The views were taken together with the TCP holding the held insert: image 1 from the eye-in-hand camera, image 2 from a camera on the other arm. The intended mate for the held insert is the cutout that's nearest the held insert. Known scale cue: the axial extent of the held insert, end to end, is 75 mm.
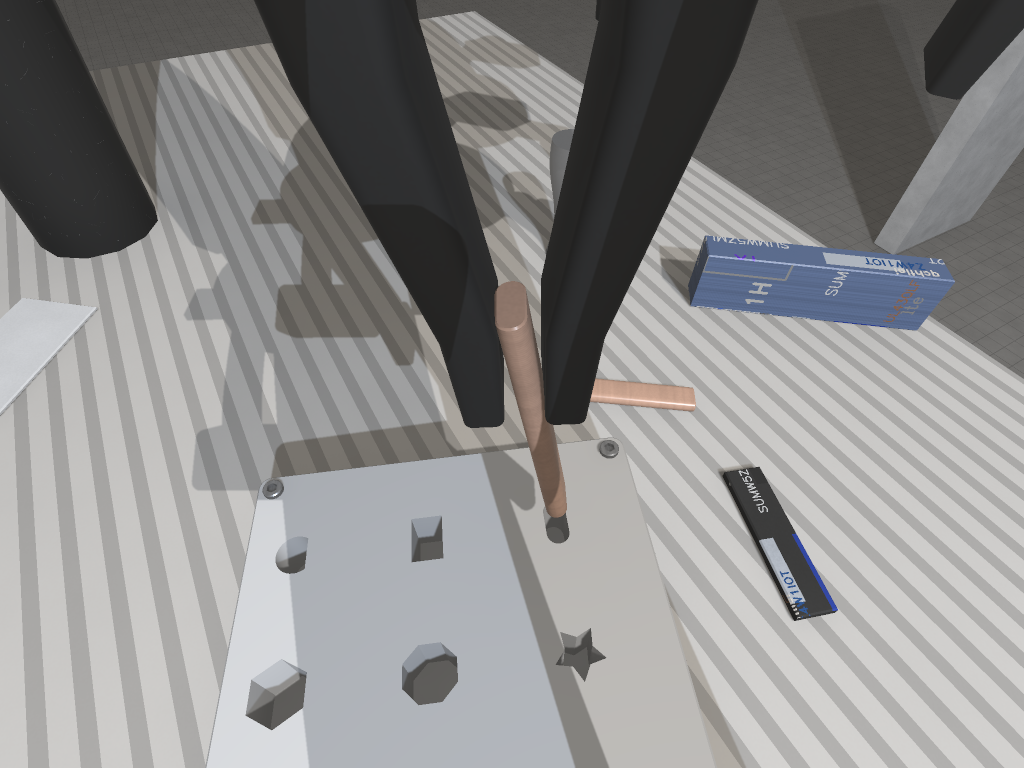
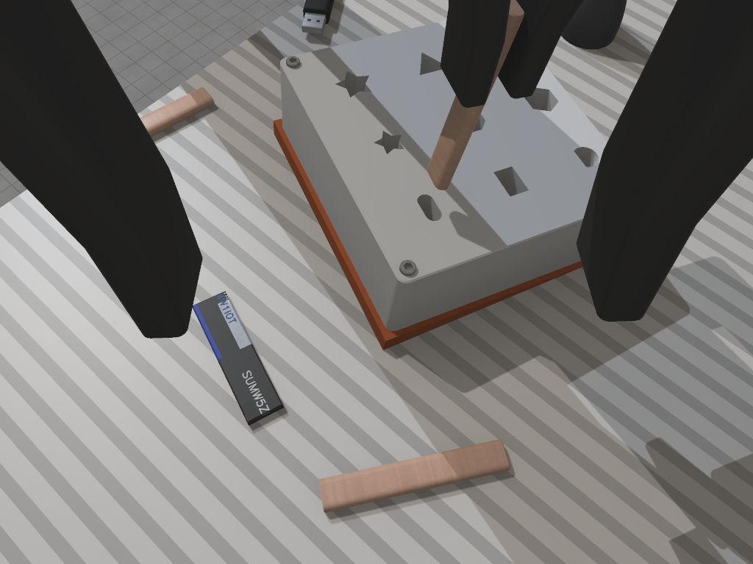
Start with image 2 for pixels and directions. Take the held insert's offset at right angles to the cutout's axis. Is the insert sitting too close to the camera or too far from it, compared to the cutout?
Too far
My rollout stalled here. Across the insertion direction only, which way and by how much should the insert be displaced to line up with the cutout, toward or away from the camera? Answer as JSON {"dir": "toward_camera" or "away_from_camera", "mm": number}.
{"dir": "toward_camera", "mm": 1.0}
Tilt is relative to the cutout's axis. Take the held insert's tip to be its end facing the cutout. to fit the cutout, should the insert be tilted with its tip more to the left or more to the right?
right
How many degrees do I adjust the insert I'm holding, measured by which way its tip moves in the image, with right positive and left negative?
5.3°
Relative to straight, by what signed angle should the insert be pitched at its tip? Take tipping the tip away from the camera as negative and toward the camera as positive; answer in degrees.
-5.4°
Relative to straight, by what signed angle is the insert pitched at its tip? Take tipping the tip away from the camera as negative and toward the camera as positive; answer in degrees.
+5.4°
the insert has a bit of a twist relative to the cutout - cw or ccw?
cw
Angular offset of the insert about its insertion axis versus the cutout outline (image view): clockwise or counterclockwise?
clockwise
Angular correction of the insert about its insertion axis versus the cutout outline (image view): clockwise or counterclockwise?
counterclockwise
